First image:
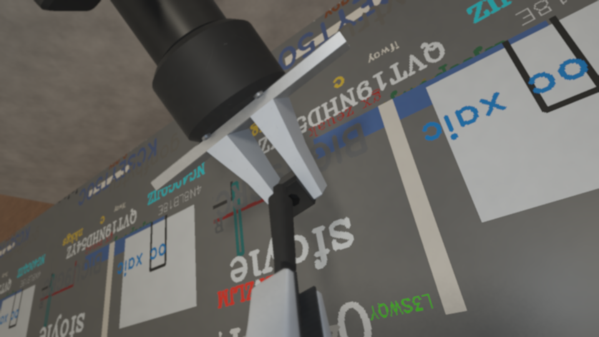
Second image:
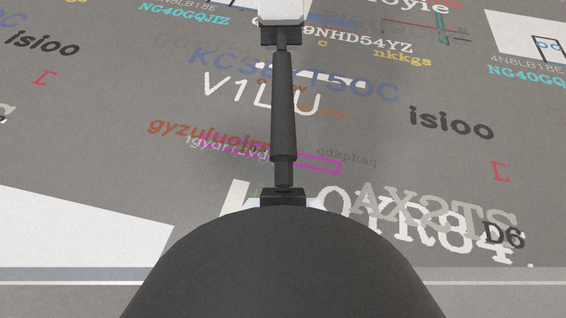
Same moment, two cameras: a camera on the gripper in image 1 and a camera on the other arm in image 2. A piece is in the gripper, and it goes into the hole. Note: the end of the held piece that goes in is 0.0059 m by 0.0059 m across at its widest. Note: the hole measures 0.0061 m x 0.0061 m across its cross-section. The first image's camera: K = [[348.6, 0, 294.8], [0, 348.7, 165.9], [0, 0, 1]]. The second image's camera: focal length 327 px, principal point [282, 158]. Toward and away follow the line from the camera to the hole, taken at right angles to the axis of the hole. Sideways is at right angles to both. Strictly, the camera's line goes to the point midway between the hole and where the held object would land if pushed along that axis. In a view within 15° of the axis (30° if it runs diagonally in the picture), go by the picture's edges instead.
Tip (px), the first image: [279, 188]
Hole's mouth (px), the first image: [293, 200]
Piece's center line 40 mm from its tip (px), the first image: [284, 255]
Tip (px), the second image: [283, 186]
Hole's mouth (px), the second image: [282, 191]
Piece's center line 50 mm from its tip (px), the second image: [281, 47]
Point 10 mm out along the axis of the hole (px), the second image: [282, 162]
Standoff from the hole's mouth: 3.6 mm
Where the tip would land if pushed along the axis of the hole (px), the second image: [283, 197]
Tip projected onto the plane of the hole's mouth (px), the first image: [280, 185]
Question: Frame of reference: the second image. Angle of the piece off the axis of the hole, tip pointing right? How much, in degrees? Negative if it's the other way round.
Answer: 1
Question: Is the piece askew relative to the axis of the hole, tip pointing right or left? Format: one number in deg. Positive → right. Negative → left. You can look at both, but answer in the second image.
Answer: 1
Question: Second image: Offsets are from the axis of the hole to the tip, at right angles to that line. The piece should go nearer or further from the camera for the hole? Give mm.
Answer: Further, 9.4 mm.
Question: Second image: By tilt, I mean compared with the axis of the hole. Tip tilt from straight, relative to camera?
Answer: 20° toward the camera.
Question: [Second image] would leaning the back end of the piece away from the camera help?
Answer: no
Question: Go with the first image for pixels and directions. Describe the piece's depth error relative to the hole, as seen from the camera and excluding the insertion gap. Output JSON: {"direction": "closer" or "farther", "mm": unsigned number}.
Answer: {"direction": "closer", "mm": 4.6}
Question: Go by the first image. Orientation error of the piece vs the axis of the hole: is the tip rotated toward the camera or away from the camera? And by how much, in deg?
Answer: Toward, 10°
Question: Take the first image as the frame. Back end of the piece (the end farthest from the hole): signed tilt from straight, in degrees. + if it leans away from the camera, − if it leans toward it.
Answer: 10°
